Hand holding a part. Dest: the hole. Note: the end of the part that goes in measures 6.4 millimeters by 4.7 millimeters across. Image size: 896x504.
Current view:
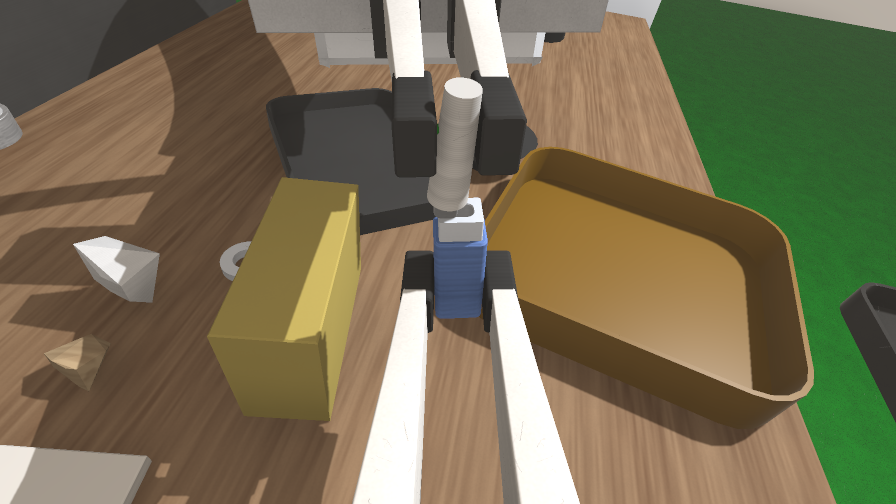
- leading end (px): (445, 212)
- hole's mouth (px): (460, 209)
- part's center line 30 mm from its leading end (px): (458, 120)
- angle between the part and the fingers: 97°
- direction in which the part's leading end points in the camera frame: [-0.11, 0.61, 0.79]
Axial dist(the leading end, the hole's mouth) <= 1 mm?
yes
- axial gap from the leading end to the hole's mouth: 0.6 mm
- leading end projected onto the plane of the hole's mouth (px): (445, 214)
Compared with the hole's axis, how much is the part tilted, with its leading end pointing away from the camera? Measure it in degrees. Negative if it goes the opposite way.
7
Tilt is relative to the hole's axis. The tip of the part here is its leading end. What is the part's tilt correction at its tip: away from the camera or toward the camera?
The tip needs 7° toward the camera.
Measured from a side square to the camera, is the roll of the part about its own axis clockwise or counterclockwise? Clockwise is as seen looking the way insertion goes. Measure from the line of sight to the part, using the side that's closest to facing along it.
counterclockwise
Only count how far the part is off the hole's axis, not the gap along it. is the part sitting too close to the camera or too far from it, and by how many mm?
too close to the camera, 1.8 mm
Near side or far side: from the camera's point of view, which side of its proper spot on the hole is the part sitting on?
Near side
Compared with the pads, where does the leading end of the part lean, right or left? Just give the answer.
left
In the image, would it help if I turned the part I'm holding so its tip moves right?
Yes
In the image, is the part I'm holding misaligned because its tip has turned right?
No
